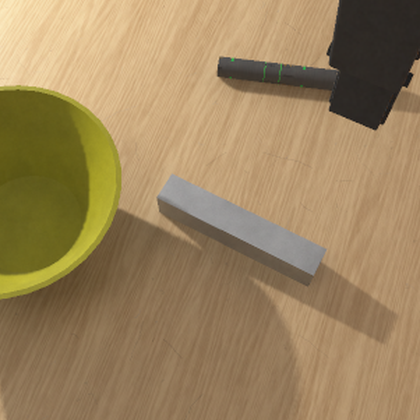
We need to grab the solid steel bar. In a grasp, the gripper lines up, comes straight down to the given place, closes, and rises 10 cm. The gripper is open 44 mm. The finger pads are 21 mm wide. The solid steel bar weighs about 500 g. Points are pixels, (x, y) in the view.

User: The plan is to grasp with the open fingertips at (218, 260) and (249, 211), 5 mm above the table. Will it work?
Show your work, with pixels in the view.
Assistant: Way in: clear.
The fingers overlap it by 19 mm from their tips.
Width at the pads: 22 mm
Once gripped, the pads press on it head-on.
Weight: about 500 g
Center of mass: (239, 229), 2 mm horizontally from the middle of where it's gripped
The pads can hold that.
Answer: Yes
